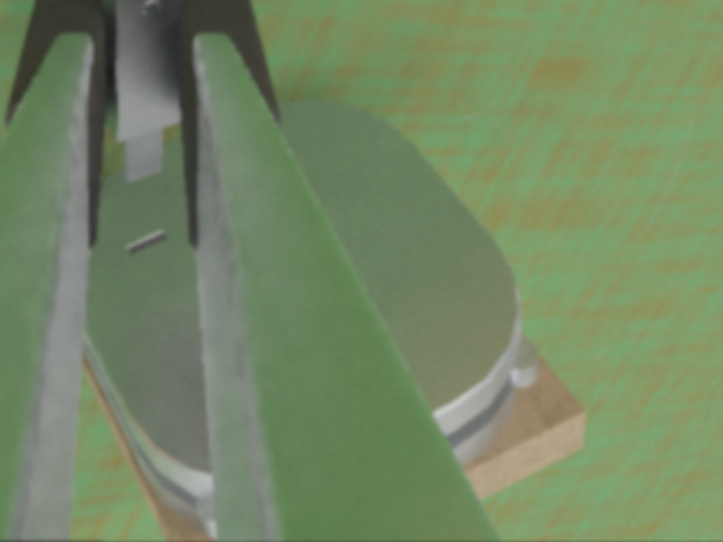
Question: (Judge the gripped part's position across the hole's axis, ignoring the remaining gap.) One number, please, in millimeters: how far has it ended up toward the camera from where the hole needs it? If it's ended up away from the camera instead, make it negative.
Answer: +2 mm

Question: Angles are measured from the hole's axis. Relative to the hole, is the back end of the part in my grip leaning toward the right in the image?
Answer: Yes

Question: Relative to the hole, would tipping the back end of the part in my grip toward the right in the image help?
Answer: No

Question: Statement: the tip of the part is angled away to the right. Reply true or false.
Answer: false

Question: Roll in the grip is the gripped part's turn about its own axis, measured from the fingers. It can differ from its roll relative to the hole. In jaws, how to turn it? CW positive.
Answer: +26°

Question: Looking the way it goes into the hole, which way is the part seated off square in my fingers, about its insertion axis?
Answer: Counterclockwise

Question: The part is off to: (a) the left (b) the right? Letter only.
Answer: b

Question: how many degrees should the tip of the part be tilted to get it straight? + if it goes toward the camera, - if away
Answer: -2°
